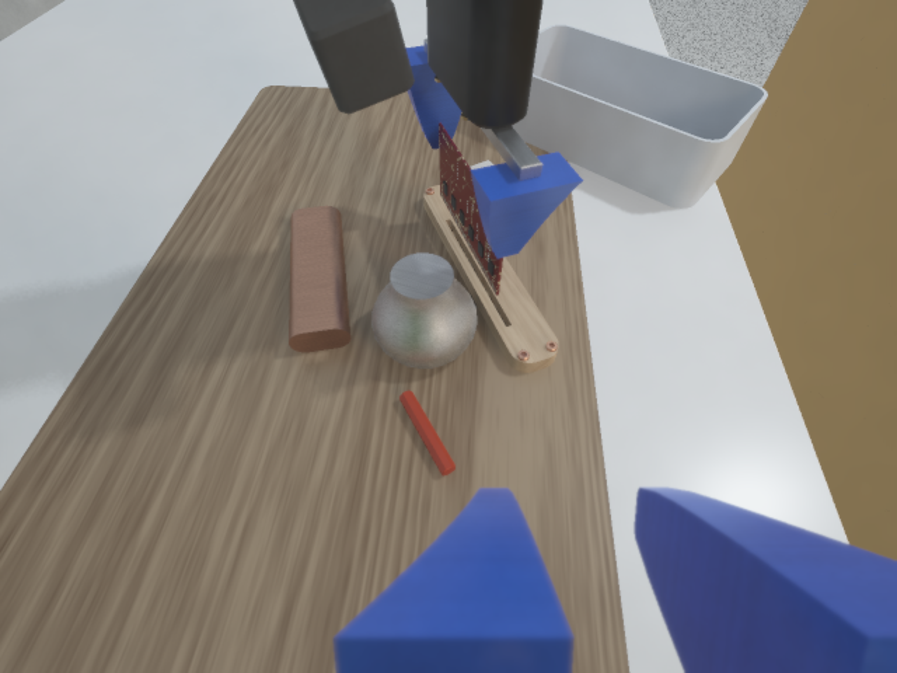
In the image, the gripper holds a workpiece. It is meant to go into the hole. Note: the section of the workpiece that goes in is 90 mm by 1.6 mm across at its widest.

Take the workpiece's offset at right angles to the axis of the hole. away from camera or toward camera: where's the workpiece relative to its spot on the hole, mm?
away from camera, 11.2 mm

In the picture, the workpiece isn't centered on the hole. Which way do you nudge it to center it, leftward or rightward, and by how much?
Rightward, 6.0 mm
